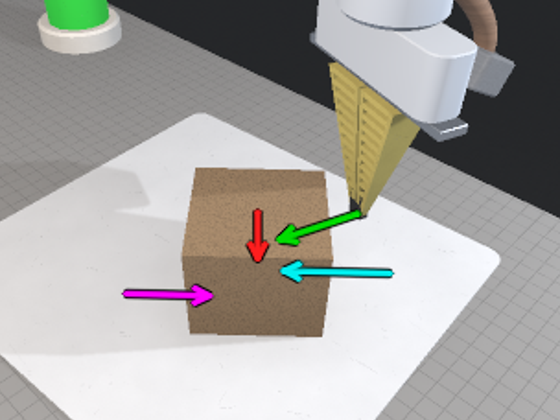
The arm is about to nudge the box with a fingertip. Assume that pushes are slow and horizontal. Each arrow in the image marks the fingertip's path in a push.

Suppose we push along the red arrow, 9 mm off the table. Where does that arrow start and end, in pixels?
From (257, 212) to (257, 258)

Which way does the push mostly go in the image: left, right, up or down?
down

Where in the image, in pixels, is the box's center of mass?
(258, 251)

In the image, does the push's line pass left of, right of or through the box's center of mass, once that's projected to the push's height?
Through it

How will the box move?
It slides along with almost no turn.
